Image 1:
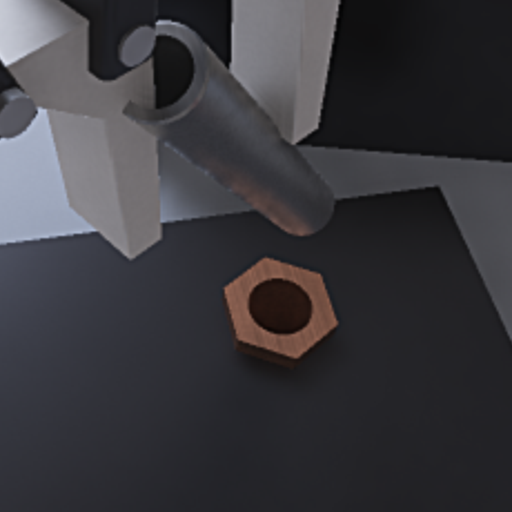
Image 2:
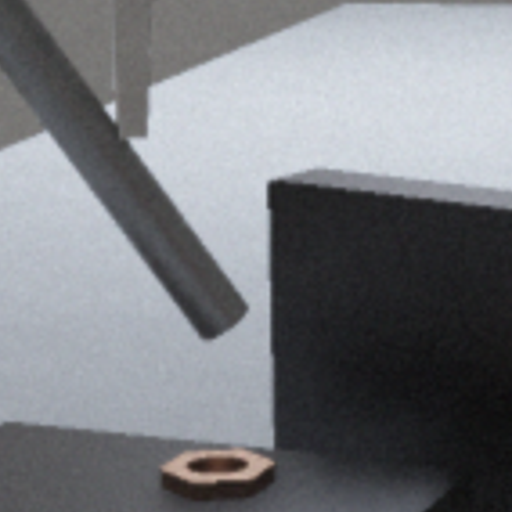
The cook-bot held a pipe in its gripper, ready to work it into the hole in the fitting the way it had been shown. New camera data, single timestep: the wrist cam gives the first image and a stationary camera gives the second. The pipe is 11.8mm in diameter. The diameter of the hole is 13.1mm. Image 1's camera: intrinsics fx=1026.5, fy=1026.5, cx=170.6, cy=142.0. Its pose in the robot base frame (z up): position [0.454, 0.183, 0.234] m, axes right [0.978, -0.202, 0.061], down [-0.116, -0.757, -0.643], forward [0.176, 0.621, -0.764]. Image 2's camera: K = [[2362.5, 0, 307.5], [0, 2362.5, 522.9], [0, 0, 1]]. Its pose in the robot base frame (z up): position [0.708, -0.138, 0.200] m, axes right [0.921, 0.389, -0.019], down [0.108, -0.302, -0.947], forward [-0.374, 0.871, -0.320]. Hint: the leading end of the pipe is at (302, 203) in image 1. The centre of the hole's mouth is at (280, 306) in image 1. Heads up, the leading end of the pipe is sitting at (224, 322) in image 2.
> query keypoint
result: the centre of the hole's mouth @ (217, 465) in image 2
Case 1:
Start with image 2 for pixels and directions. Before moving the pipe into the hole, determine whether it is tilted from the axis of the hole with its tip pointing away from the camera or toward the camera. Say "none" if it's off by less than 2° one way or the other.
away

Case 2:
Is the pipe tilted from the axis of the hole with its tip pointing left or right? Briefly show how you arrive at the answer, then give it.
Tip at (224, 322)
50 mm back along its center line: (79, 124)
If it were straight, that would be at (217, 73)
The difference has a component of 138.7 px left
At about 5.13 px/mm, that's 138.7 / 5.13 = 27.0 mm
Its tail end leans asin(27.0 / 50) = 33° that way, so its tip points right
=> right

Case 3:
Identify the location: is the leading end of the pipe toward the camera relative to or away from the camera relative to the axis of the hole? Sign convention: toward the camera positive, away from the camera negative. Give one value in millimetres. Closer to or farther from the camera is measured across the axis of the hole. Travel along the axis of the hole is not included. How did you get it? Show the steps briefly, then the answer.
Image 2: tip at (224, 322), hole at (217, 465)
Image 1: tip at (302, 203), hole at (280, 306)
Let g be the gap along the axis, d the offset away from image 2's camera, and s the offset to the right in image 2
s ≈ 2.4 mm
In image 2 it looks 28.9 mm out along the axis: 0.96 g + 0.3 d = 28.9
In image 1 it looks -1.1 mm across the axis (right is positive): -0.81 d + 0.59 s = -1.1
Solving: g = 29.1 mm, d = 3.1 mm
=> -3.1
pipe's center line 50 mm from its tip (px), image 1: (231, 138)
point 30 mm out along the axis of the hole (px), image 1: (304, 218)
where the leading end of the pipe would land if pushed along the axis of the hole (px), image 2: (229, 460)
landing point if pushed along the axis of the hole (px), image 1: (279, 289)
